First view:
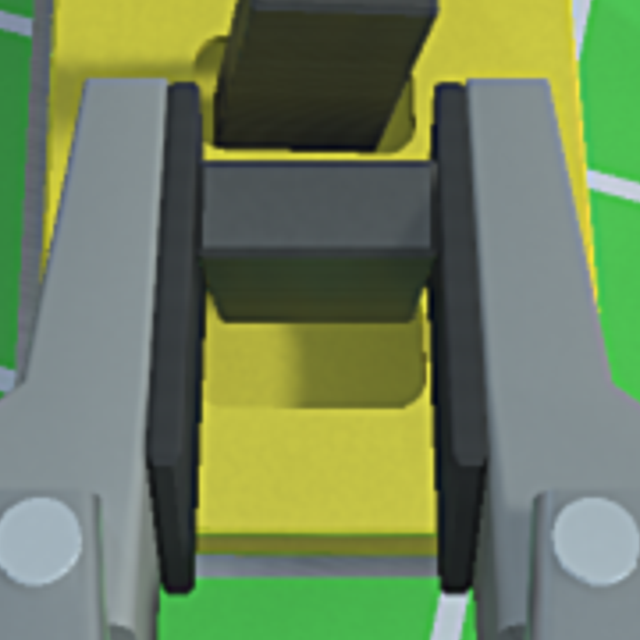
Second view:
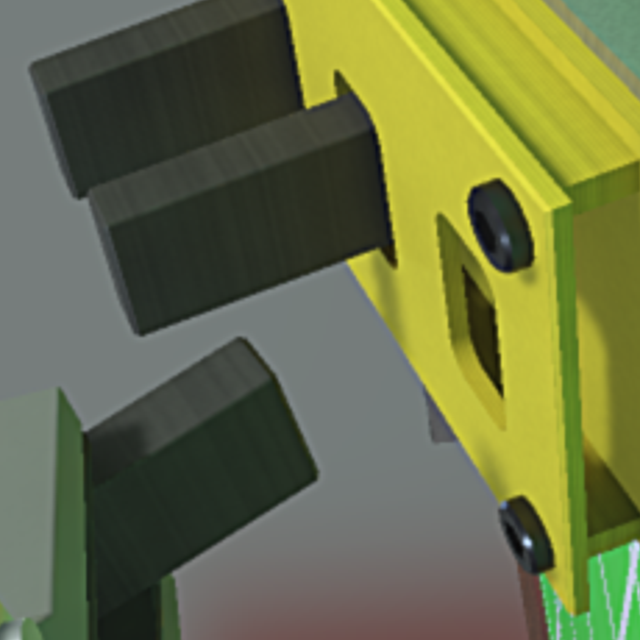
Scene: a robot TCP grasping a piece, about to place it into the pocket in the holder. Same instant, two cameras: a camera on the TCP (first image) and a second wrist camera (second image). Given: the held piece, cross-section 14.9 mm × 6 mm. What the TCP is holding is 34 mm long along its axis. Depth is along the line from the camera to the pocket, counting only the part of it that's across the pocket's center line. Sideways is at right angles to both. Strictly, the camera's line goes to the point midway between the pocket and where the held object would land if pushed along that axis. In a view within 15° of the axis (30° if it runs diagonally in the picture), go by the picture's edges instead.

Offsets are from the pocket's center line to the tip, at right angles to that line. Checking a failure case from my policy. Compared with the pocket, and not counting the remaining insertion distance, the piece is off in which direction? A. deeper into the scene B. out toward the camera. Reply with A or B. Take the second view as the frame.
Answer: A
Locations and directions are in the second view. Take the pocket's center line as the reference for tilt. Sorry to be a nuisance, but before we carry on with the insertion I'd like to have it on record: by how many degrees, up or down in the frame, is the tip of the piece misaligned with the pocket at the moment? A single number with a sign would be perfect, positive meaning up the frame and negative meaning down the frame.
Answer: +11°
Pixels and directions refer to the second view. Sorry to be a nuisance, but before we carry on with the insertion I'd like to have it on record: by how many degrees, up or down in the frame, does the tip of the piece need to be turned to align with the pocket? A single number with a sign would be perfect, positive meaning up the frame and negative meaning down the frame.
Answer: -11°
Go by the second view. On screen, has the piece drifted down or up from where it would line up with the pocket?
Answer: Down
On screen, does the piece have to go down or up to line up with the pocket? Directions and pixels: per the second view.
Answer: Up
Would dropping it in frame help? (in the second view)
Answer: No
